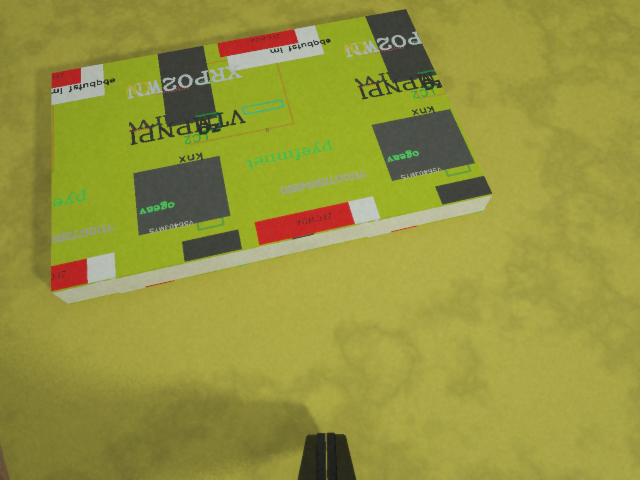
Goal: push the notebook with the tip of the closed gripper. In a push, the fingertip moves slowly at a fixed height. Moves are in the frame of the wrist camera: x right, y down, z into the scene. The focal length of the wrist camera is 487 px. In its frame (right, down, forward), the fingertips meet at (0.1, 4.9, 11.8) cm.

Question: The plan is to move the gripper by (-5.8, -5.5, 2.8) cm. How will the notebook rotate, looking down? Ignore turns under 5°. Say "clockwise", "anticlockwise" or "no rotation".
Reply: clockwise
